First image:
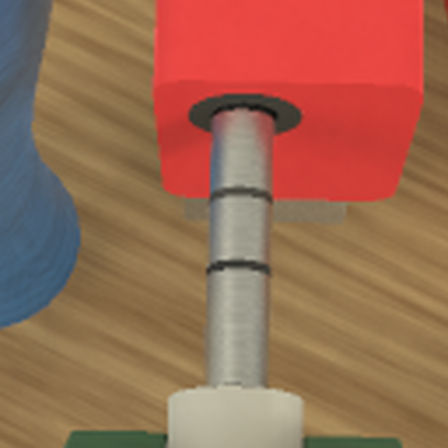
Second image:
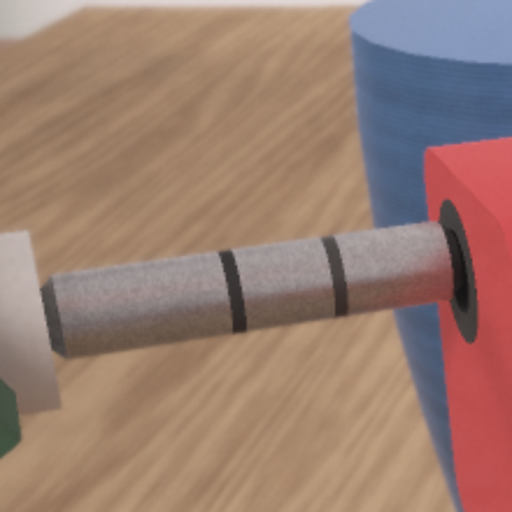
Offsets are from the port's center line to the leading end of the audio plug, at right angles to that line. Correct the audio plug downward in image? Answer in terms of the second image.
Yes

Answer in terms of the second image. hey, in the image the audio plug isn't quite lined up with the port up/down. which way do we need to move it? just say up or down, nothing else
down

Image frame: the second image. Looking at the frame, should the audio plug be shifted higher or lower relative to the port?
Lower
